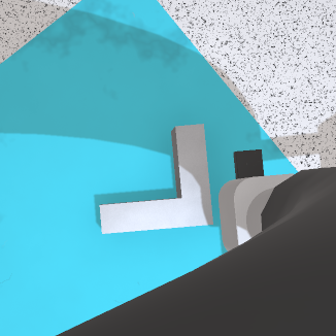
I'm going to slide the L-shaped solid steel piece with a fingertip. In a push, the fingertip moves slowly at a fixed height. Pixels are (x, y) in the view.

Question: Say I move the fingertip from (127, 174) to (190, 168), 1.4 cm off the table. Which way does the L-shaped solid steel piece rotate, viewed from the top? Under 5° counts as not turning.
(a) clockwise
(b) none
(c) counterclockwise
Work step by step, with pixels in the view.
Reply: In the view, it goes mostly right.
The center of mass is at (168, 193).
The push's line passes above the center of mass.
Pushing right, above the center of mass, turns it clockwise.
Answer: a
